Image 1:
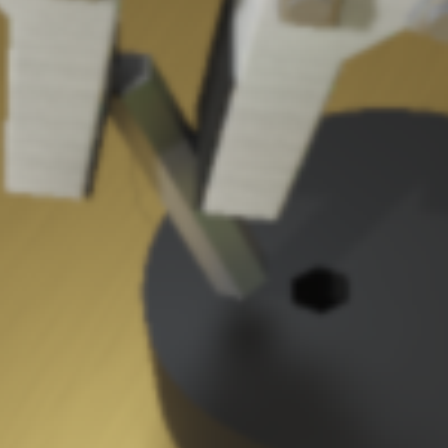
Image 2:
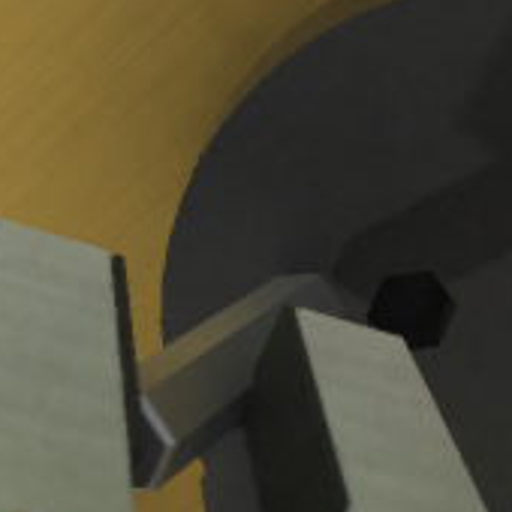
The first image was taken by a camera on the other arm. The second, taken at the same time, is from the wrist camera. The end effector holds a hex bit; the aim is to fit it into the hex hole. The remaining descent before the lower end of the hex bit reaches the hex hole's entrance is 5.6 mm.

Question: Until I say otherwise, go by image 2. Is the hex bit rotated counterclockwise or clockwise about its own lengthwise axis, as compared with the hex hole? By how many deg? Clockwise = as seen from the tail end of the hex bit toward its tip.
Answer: 1° clockwise

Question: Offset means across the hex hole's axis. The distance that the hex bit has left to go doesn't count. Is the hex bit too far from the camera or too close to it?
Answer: Too close to the camera, by 2.0 mm.

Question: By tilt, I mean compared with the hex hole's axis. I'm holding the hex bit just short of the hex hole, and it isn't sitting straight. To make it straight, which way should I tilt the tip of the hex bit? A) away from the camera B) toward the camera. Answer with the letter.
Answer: B

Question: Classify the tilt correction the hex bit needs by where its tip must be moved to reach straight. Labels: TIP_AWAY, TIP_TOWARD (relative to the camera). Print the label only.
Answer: TIP_TOWARD
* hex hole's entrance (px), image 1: [320, 289]
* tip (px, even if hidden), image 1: [243, 276]
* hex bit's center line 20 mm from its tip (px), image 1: [185, 178]
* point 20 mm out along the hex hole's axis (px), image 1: [312, 185]
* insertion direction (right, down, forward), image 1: [0.08, 0.65, 0.76]
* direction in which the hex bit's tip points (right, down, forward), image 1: [0.37, 0.59, 0.72]
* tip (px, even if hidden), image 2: [305, 311]
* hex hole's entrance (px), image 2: [411, 311]
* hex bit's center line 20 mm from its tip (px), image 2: [225, 369]
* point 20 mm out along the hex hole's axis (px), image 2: [418, 395]
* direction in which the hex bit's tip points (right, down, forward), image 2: [0.47, -0.15, 0.87]
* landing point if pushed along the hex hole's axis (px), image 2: [307, 291]
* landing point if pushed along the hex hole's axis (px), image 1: [246, 305]

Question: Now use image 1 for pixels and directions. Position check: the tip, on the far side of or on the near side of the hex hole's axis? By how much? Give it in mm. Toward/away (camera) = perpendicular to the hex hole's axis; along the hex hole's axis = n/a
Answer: 1.5 mm to the near side
